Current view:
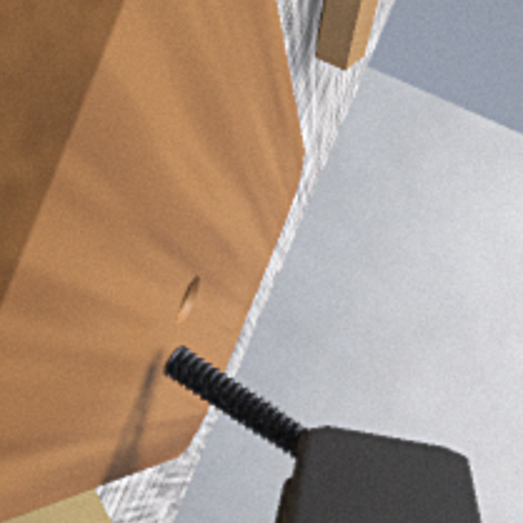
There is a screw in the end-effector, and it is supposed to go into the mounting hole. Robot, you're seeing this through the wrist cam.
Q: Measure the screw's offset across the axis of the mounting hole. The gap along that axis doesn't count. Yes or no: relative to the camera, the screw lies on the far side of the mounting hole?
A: No
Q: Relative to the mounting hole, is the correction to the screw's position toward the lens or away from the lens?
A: Away from the lens
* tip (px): [173, 359]
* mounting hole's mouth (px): [188, 299]
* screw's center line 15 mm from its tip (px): [289, 435]
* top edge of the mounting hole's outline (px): [196, 281]
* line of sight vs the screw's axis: 73.6°
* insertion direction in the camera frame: [-0.92, -0.38, -0.06]
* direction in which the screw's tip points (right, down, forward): [-0.84, -0.55, 0.03]
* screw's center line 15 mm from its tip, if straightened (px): [302, 412]
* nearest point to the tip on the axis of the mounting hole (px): [203, 305]
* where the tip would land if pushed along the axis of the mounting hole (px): [157, 353]
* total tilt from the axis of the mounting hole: 12.0°
